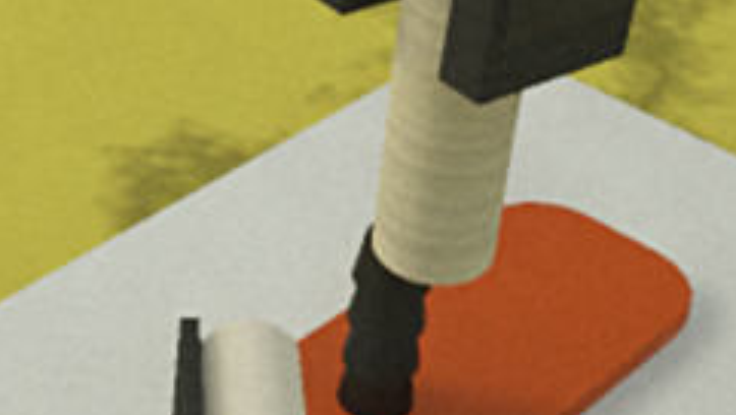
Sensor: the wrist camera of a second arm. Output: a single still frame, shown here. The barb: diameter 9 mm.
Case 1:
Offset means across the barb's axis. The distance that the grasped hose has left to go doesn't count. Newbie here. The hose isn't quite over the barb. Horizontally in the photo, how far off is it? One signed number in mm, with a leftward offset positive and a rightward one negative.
-3.9 mm

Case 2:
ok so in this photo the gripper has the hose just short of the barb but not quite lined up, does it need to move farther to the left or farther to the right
farther to the left

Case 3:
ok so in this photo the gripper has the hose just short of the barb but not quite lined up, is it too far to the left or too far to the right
too far to the right

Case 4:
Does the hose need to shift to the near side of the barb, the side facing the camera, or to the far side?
far

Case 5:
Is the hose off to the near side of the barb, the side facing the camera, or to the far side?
near

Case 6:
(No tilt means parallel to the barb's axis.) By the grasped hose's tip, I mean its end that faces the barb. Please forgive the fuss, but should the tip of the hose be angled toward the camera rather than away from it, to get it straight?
Yes
